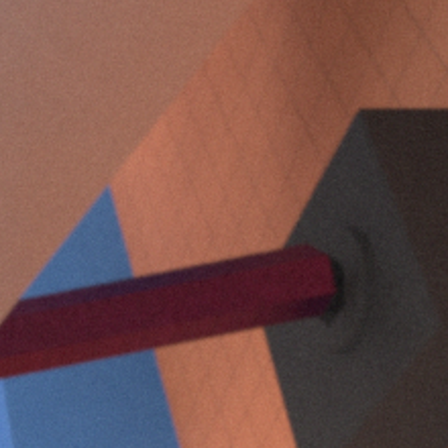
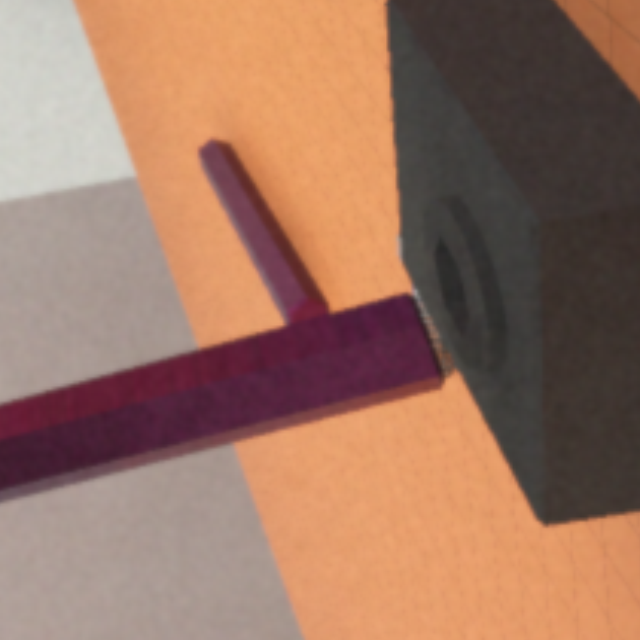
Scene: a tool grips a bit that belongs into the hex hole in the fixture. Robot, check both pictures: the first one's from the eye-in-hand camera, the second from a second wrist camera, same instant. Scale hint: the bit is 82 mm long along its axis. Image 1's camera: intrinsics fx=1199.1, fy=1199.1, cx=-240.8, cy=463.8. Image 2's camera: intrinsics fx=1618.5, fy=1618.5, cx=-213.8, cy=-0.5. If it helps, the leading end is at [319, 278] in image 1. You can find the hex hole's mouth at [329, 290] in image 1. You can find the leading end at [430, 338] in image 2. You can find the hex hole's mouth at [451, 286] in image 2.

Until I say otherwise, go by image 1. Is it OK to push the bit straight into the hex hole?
Not yet. Tilt the bit's rear end 11° up in the image and 4° away from the camera, pivoting on its leading end. Shift the bit 1.4 mm down in the image and 3.9 mm away from the camera. Then push it straight in.

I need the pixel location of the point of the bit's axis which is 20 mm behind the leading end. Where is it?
[142, 313]

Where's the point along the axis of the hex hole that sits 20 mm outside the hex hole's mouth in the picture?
[152, 291]

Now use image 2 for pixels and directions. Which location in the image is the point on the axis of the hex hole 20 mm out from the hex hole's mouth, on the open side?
[204, 330]

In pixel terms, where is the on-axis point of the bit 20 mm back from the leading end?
[186, 403]

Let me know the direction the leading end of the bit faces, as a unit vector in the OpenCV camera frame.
[0.91, -0.32, -0.26]

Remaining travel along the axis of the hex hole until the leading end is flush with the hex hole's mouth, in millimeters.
3.0 mm

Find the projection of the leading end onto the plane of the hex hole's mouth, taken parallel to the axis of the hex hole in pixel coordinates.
[469, 331]

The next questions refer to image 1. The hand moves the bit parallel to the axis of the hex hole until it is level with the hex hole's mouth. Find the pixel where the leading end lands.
[346, 278]
